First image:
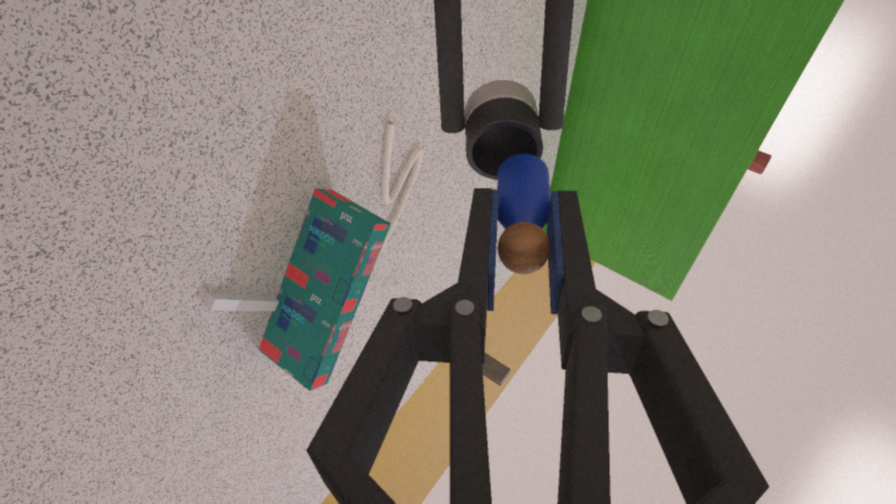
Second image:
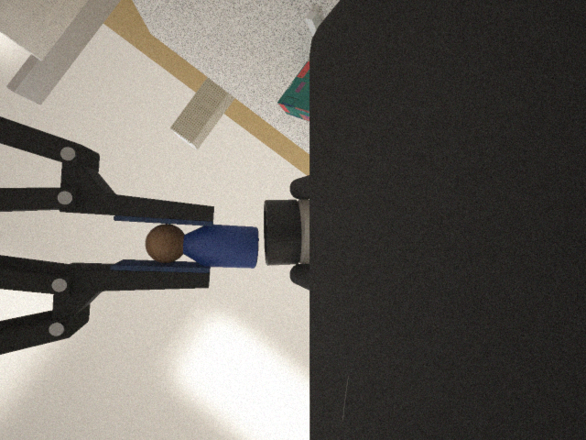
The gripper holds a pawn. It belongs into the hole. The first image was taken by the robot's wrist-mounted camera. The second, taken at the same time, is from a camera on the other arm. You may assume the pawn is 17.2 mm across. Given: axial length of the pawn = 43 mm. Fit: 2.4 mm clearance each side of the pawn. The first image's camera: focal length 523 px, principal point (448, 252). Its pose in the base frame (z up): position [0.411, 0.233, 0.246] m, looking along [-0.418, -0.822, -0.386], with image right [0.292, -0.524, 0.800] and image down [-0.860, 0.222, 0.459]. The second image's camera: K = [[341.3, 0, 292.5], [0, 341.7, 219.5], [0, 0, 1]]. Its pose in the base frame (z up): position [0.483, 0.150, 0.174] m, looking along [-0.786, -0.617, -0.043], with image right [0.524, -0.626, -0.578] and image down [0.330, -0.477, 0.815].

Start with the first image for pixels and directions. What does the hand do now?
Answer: Tilt the pawn's tail end 4 deg to the right and 6 deg away from the viewer, pivoting on its leading end. Shift the pawn 5 mm to the left and 7 mm toward the viewer. Then push it straight in.
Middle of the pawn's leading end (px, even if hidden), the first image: (523, 174)
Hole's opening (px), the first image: (504, 152)
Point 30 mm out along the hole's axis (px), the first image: (511, 218)
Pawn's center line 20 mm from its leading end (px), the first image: (523, 213)
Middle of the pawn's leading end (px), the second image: (256, 247)
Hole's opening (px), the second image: (265, 232)
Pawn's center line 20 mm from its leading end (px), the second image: (206, 245)
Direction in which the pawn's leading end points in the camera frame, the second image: [0.97, 0.06, 0.22]
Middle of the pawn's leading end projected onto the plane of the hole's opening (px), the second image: (264, 247)
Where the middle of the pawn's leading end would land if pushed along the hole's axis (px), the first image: (522, 166)

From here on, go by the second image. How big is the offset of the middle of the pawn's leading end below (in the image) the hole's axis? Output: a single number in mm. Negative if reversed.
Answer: +6

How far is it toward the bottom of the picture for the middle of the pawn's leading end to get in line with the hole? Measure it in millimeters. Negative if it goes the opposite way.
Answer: -6
